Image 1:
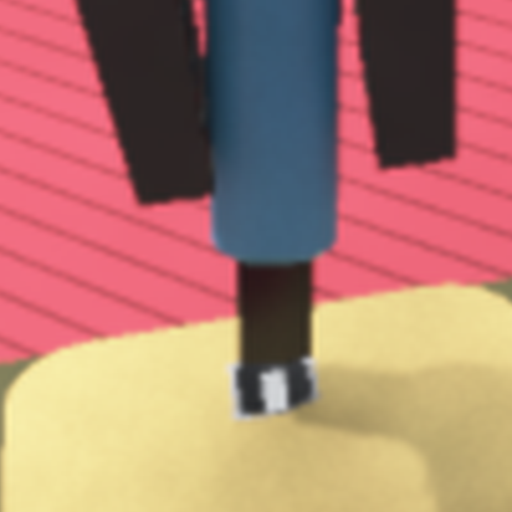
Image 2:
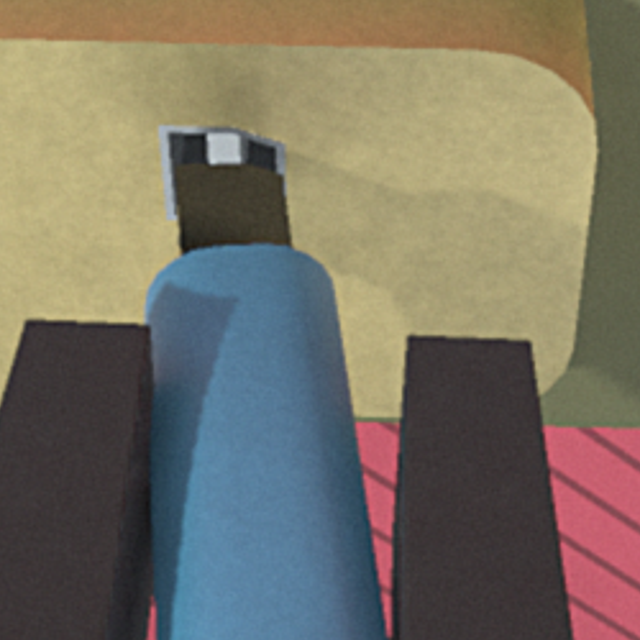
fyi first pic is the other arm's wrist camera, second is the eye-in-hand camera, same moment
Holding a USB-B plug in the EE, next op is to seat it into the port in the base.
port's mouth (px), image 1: (273, 385)
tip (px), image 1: (274, 345)
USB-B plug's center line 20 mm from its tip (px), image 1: (273, 150)
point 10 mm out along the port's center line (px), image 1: (259, 302)
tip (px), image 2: (229, 206)
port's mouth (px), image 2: (224, 175)
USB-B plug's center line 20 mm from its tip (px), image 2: (248, 411)
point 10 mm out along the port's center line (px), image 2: (212, 280)
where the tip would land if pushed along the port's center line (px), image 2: (234, 165)
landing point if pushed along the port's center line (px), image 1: (280, 378)

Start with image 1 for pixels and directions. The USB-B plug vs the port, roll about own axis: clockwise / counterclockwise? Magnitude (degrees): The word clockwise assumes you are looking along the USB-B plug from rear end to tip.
2 degrees clockwise

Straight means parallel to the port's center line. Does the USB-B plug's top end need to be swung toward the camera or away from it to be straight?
The top end needs to be swung toward the camera.

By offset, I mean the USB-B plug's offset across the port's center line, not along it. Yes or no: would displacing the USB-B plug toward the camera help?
Yes

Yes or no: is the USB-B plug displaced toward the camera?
No

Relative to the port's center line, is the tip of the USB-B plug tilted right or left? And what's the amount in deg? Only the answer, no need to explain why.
8 degrees left

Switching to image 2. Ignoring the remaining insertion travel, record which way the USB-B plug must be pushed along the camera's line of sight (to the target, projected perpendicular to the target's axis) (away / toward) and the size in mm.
Away, 1.1 mm

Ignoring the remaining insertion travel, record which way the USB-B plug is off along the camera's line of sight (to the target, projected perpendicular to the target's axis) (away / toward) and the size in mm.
Toward, 1.1 mm
